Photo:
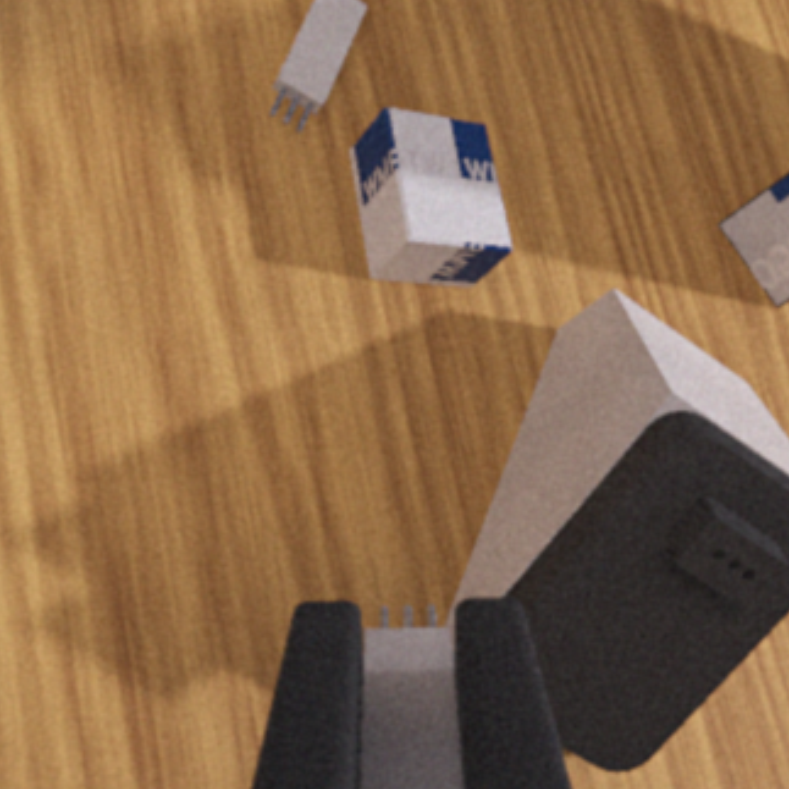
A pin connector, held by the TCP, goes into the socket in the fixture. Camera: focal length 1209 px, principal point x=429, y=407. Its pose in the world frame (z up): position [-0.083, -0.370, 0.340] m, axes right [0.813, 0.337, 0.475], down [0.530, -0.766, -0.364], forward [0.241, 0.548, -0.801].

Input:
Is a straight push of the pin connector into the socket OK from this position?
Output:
No. Turn the pin connector 36° clockwise, as seen from its back end. Shift the pin connector 38 mm to the right and 17 mm further from the camera. Then slide it straight in.

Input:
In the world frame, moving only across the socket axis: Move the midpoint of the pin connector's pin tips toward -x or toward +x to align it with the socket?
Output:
+x

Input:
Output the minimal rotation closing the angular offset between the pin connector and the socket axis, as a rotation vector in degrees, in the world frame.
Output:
[1, 0, 0]

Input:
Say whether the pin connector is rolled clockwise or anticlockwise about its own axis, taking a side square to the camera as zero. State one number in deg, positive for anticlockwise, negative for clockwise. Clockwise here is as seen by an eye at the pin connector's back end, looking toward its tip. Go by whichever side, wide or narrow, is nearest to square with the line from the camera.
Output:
0

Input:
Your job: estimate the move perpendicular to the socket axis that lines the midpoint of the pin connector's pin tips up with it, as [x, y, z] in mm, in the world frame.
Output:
[36.9, 11.6, 15.0]

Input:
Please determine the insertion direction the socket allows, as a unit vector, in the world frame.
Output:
[0.00, 0.79, -0.61]

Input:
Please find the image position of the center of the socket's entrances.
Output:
x=734, y=566

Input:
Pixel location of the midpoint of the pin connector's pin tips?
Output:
x=406, y=609

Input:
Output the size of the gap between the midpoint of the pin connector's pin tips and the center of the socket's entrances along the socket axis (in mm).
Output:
19 mm

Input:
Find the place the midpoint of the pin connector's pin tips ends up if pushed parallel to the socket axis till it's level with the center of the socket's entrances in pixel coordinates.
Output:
x=405, y=527
